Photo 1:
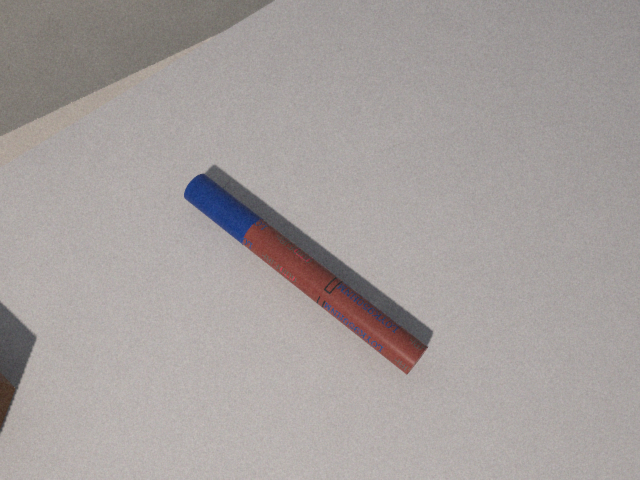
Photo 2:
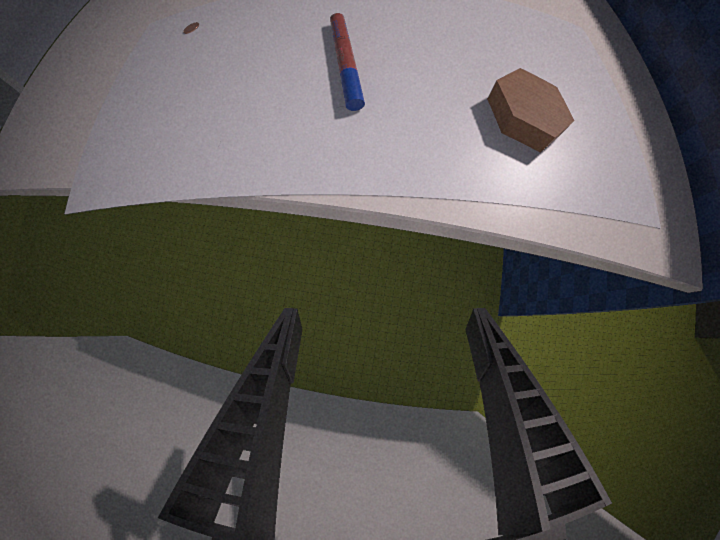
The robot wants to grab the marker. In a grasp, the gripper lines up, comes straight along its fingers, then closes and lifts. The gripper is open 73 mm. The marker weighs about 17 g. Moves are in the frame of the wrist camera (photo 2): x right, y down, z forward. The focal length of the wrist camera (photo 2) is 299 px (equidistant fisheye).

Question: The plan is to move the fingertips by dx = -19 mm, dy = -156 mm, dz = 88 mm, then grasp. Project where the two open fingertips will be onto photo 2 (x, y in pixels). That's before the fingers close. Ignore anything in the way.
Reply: (304, 102) and (395, 100)

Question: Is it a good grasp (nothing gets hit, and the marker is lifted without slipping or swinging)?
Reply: No
